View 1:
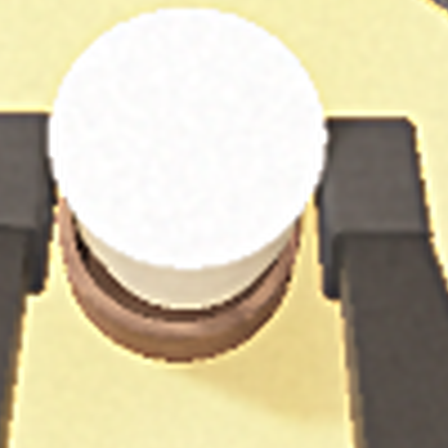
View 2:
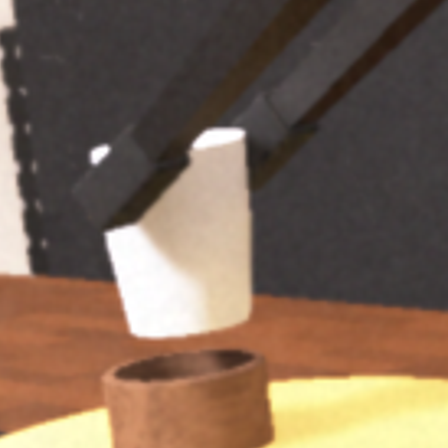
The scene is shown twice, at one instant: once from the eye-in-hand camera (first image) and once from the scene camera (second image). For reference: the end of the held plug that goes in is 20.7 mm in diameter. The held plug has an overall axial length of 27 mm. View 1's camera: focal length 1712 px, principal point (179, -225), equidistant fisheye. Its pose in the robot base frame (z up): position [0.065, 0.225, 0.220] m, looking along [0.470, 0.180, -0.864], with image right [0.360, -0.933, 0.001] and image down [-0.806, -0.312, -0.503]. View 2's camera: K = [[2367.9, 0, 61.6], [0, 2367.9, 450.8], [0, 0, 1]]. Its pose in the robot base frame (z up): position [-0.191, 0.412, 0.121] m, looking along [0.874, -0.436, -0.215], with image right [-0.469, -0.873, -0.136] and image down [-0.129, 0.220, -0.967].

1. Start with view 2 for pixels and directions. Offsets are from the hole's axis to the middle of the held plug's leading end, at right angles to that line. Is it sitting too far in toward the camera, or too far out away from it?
Too far in toward the camera
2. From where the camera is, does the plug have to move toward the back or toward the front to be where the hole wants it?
back
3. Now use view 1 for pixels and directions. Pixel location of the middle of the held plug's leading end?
(185, 221)
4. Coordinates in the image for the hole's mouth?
(179, 219)
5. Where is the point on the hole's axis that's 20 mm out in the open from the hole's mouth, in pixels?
(179, 159)
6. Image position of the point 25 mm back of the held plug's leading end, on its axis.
(187, 140)
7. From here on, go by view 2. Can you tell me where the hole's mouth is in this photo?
(183, 365)
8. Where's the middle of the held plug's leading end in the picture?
(190, 323)
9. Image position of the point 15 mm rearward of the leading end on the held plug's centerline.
(177, 222)
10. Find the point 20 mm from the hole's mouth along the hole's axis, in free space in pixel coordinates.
(166, 231)
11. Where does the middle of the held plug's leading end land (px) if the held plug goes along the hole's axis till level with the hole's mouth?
(195, 364)
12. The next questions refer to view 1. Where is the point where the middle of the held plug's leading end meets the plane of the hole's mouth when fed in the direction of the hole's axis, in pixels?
(185, 237)
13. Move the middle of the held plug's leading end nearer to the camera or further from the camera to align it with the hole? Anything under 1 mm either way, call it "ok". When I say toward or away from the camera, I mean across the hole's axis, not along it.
Further
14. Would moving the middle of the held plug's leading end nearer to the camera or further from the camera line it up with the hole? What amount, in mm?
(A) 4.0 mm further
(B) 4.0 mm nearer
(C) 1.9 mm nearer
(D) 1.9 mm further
D
